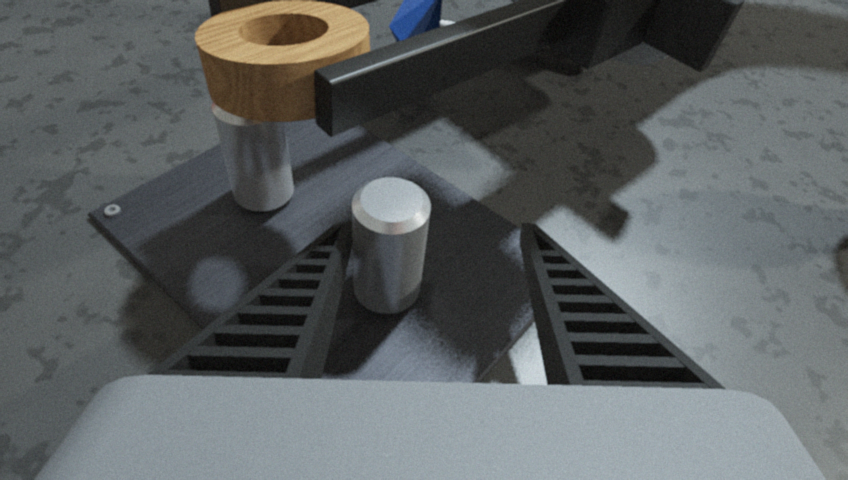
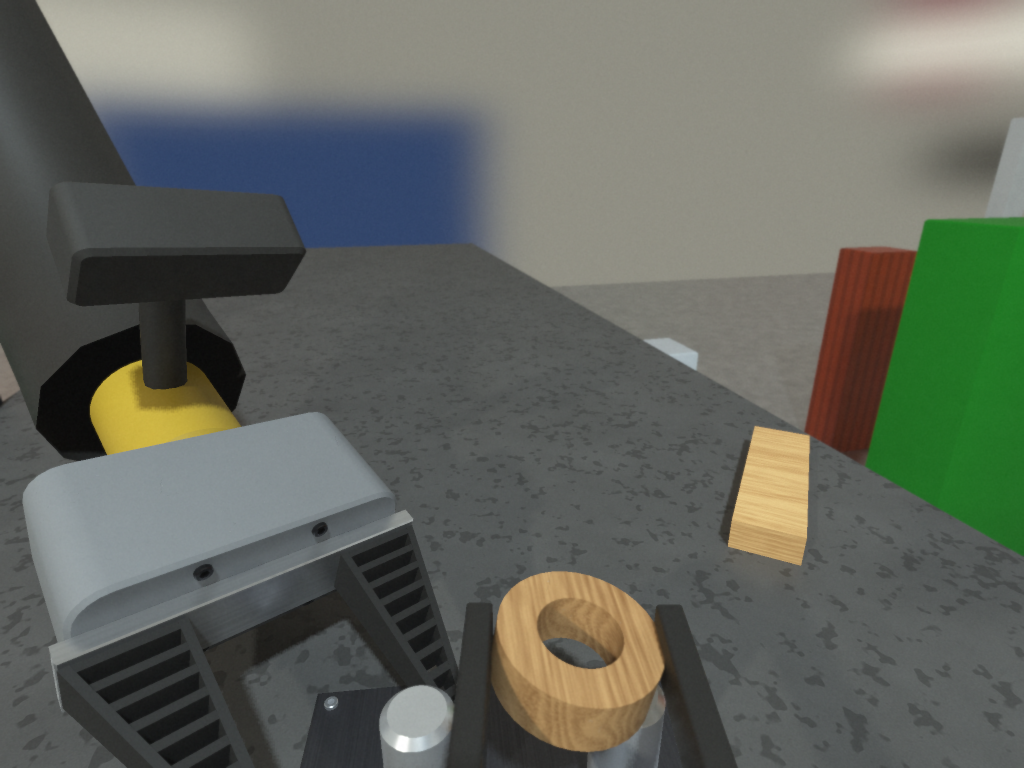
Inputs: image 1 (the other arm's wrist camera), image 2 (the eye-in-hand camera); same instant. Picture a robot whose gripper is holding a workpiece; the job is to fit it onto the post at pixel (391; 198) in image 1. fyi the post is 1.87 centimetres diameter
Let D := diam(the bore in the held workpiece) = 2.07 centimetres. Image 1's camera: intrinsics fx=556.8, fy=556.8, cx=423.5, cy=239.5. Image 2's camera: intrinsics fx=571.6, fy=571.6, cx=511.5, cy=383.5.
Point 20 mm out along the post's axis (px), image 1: (395, 131)
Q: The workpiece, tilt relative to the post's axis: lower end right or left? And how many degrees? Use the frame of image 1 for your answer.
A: Right, 3 degrees
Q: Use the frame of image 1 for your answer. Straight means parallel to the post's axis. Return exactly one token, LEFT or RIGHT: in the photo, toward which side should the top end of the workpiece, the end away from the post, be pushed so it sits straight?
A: RIGHT
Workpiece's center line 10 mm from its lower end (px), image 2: (577, 642)
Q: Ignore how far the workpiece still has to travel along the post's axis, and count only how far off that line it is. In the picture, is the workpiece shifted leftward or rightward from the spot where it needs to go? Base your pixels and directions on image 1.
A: It's shifted leftward.
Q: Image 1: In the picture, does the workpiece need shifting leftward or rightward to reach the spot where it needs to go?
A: It needs shifting rightward.
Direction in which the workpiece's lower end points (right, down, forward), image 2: [-0.15, 0.91, 0.39]
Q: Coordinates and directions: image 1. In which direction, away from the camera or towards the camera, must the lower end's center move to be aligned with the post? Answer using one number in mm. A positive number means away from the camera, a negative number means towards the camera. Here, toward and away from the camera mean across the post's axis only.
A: -29.7
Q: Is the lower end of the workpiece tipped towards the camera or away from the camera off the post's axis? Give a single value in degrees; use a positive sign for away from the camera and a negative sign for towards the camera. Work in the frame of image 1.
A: -9
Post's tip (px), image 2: (417, 710)
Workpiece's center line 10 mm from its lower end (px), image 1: (286, 43)
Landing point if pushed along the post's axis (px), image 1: (296, 120)
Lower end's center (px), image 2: (569, 672)
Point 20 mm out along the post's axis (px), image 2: (412, 647)
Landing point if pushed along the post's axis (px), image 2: (567, 707)
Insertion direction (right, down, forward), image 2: [0.00, 0.94, 0.35]
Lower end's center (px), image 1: (292, 83)
